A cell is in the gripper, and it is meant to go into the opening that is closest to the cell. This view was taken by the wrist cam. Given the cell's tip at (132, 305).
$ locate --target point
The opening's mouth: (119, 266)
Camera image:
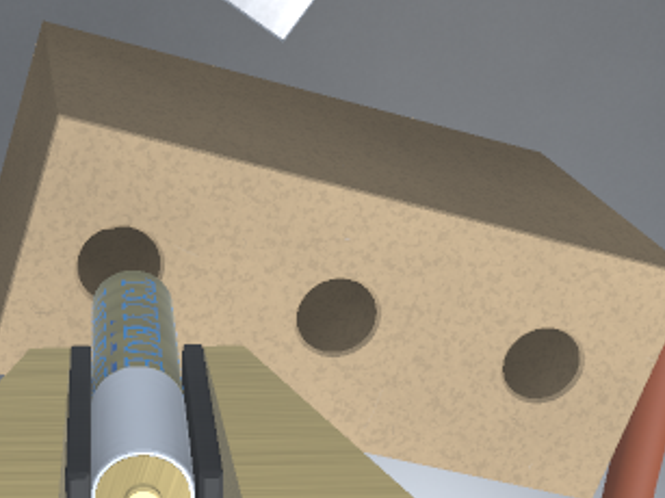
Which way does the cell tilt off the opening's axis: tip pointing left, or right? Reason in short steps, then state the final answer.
Tip at (132, 305)
30 mm back along its center line: (138, 424)
If it were straight, that would be at (159, 421)
The difference has a component of 21.0 px left
At about 9.18 px/mm, that's 21.0 / 9.18 = 2.3 mm
Its back end leans asin(2.3 / 30) = 4° that way, so its tip points right
Final answer: right
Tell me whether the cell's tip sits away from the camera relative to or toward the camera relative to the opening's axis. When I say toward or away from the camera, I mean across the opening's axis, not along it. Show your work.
Tip at (132, 305), opening at (119, 266)
Gap along the axis ≈ 7.8 mm
Pushed straight in, it lands at (126, 281)
Its miss has a component of 16.5 px away from the camera
Scale that way ≈ 6.73 px/mm
Offset = 16.5 / 6.73 = 2.5 mm
Final answer: away
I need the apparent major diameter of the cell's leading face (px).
77 px
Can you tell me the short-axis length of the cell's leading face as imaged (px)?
69 px
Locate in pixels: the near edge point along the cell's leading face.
(124, 271)
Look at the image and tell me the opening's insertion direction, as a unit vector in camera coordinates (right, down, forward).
[-0.09, -0.34, 0.94]
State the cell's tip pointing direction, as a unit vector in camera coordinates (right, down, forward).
[-0.01, -0.35, 0.94]
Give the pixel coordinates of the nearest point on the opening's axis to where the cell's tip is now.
(124, 290)
